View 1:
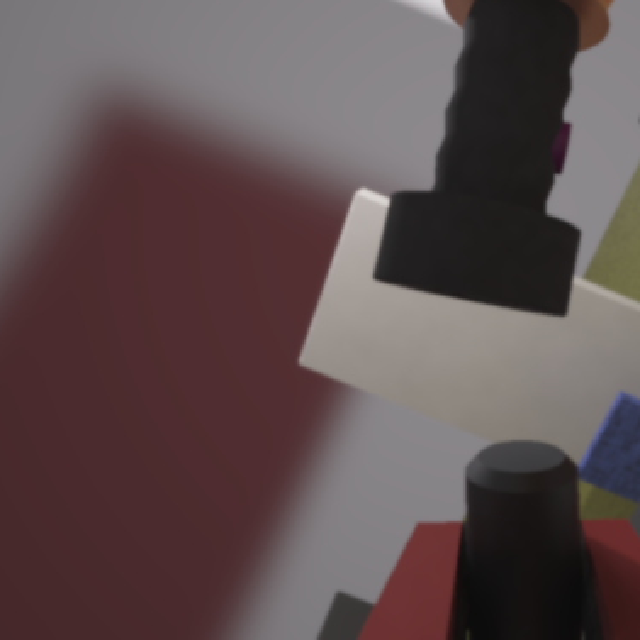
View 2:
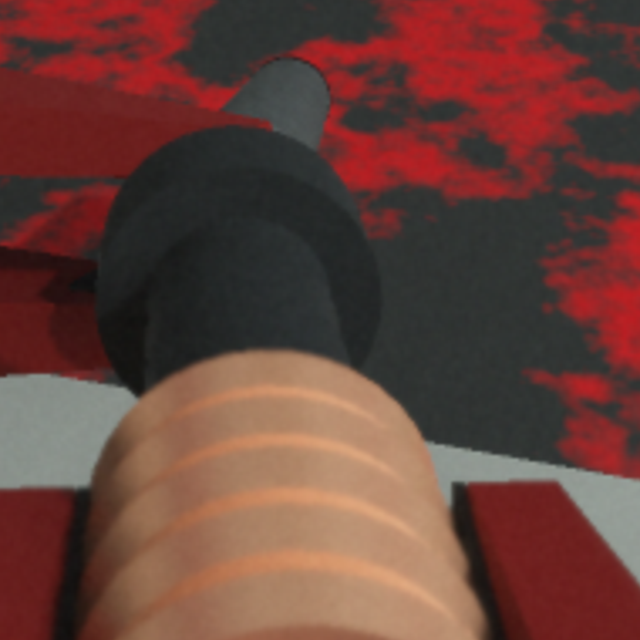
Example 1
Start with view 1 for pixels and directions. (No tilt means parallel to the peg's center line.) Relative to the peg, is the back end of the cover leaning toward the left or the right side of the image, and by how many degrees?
Toward the right side, 12 degrees
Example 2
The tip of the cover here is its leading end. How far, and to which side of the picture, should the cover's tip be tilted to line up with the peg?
12° to the right
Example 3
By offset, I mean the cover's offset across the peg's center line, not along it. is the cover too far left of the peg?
yes
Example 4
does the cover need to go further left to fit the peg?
no
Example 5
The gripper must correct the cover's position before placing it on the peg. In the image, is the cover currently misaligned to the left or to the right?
To the left
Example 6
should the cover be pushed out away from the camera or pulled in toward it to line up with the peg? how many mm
pulled in toward the camera, 5.7 mm
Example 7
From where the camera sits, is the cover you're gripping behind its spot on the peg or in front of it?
Behind
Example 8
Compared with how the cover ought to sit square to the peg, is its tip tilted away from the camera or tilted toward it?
Toward it
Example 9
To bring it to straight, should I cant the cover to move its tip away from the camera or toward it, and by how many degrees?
Tip away from the camera, 9°
